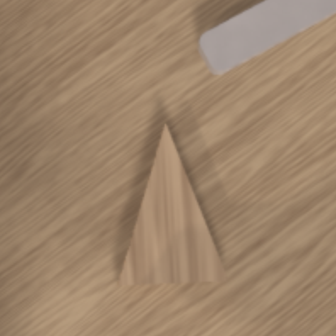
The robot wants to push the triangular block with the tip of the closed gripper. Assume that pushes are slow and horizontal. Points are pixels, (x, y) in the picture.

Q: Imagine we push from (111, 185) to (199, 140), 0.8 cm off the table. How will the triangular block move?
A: It slides, and turns clockwise by about 25° (seen from above).
